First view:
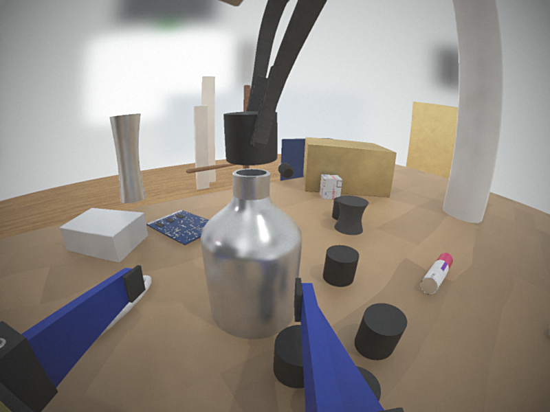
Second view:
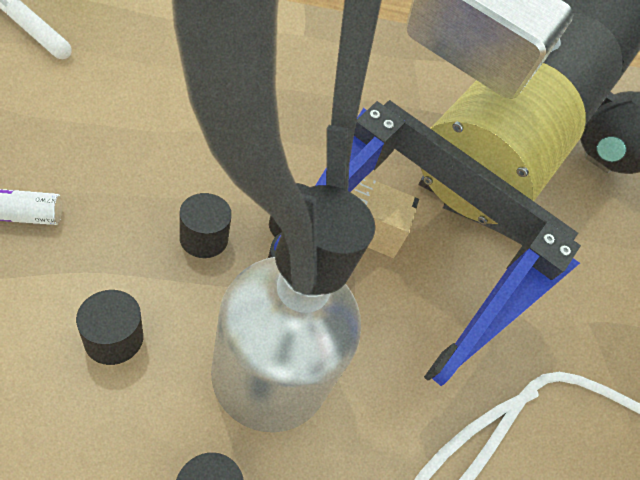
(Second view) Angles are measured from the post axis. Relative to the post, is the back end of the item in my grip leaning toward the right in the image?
Yes
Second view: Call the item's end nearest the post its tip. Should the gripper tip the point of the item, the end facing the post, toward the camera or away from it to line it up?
Away from it
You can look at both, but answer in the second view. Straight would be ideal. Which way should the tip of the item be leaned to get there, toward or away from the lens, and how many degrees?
Away from the lens, 3°
